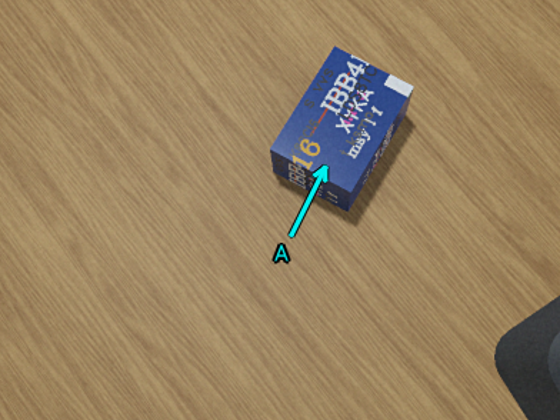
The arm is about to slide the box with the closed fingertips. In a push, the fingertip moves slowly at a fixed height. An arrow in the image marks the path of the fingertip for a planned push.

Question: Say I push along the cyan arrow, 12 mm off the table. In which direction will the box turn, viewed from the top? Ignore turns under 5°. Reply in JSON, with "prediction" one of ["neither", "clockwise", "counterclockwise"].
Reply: {"prediction": "neither"}
